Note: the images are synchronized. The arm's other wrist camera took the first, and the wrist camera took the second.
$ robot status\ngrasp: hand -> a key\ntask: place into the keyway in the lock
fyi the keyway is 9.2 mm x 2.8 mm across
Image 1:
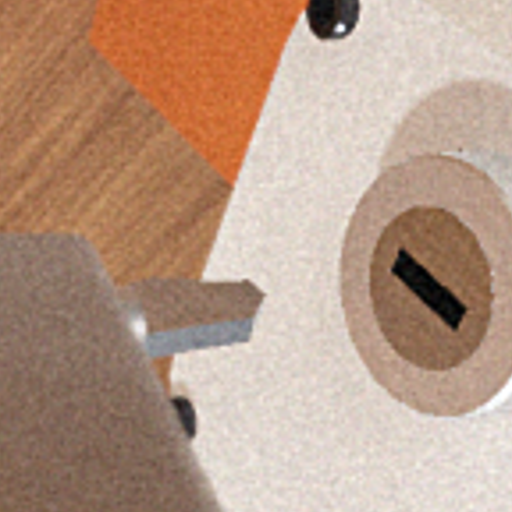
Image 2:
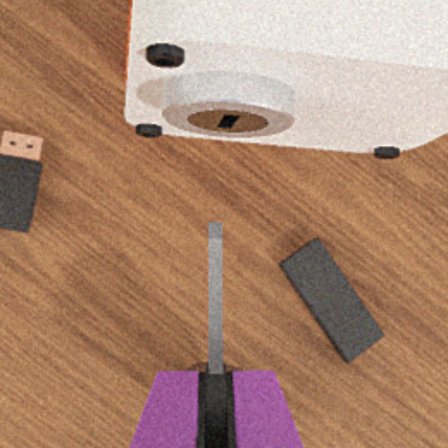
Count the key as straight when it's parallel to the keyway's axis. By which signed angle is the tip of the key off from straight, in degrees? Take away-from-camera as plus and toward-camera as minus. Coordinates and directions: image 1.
-4°
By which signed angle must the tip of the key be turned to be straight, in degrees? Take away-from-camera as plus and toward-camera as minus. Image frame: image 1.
+4°
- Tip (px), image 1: (255, 298)
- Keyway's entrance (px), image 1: (428, 288)
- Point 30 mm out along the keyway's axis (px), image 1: (132, 326)
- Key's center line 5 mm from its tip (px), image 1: (201, 307)
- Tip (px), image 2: (215, 222)
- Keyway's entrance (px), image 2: (227, 121)
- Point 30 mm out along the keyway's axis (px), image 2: (219, 288)
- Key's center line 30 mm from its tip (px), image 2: (216, 395)
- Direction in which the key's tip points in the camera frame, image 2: [-0.01, -1.00, 0.07]
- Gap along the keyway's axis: 19 mm
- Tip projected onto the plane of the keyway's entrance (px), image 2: (220, 120)
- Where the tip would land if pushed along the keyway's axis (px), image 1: (433, 276)
